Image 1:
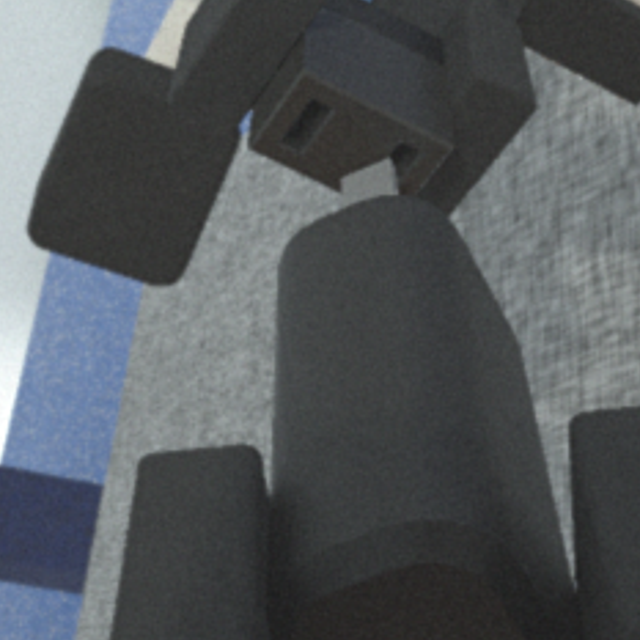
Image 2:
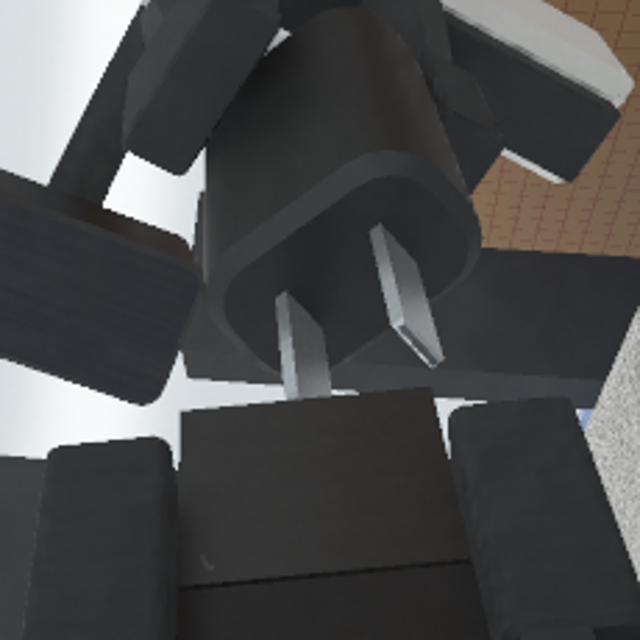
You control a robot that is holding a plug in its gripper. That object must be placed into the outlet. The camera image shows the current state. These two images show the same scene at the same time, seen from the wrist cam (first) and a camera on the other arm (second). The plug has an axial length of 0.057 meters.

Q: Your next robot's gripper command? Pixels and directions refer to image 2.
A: Swing the plug's back end 4.8° nearer to the camera, pivoting on its tip. Turn it 33.2° anticlockwise, as seen from its back end. Move the plug 5.7 mm to the left. Then slide it straight in.

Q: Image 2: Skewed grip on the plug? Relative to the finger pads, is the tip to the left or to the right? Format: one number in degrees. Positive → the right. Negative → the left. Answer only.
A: 0.0

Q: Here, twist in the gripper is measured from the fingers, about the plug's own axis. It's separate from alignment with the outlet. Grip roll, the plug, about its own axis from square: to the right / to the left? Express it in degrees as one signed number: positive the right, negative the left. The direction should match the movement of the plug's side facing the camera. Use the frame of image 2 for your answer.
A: 20.2
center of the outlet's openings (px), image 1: [350, 149]
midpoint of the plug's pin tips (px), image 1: [390, 211]
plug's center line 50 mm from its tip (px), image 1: [431, 608]
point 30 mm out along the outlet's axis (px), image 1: [349, 341]
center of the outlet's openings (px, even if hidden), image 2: [311, 455]
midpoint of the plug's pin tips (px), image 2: [364, 382]
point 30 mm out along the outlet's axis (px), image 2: [287, 233]
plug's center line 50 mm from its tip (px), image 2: [315, 120]
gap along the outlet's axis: 7.5 mm
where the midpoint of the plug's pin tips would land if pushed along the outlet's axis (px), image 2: [375, 447]
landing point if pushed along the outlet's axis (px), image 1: [389, 169]
